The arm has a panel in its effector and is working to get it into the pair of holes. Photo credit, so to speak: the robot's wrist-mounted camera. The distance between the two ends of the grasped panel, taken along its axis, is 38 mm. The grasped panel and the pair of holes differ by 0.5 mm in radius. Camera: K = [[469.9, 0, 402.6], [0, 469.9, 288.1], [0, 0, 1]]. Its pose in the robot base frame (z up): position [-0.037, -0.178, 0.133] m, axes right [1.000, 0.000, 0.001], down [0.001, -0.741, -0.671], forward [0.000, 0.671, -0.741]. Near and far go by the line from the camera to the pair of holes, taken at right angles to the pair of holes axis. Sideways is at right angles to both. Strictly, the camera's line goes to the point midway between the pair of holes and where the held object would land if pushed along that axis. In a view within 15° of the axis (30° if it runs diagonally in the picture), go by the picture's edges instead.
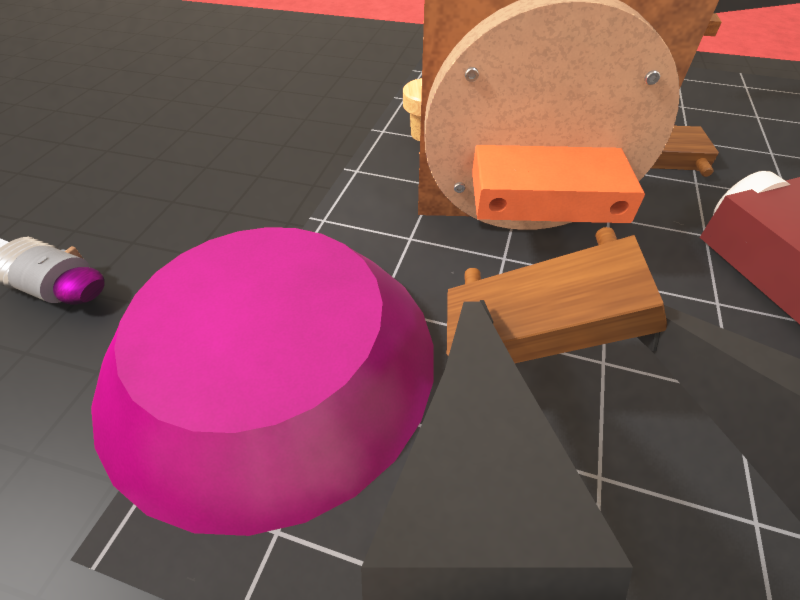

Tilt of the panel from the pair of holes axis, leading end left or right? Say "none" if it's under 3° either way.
none
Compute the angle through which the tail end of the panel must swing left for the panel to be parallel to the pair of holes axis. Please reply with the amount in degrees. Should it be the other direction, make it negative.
-1
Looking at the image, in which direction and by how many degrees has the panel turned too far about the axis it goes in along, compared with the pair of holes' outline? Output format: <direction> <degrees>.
counterclockwise 27
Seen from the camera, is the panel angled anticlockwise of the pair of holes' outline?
Yes
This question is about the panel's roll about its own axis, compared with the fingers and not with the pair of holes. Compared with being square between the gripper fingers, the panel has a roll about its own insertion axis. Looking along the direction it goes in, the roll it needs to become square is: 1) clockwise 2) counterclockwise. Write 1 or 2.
1
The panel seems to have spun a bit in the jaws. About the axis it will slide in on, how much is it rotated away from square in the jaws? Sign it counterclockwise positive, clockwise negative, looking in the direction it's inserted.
27°
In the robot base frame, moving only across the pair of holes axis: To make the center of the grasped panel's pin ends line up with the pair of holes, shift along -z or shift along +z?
+z
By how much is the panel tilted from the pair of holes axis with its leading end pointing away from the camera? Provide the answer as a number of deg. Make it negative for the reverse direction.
4
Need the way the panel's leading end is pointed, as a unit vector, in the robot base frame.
[0.08, 1.00, -0.05]
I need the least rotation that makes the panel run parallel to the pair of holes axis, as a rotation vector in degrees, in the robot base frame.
[3, 0, 2]
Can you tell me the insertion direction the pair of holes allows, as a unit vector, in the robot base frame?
[0.04, 1.00, 0.00]
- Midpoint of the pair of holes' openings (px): (558, 206)
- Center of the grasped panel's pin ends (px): (535, 253)
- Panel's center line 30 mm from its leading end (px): (547, 322)
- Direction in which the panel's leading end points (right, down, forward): [0.08, -0.70, 0.71]
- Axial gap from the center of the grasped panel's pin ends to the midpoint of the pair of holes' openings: 24.2 mm
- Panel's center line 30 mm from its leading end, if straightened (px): (550, 325)
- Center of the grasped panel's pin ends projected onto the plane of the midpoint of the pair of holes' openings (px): (525, 207)
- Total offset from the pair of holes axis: 11.9 mm
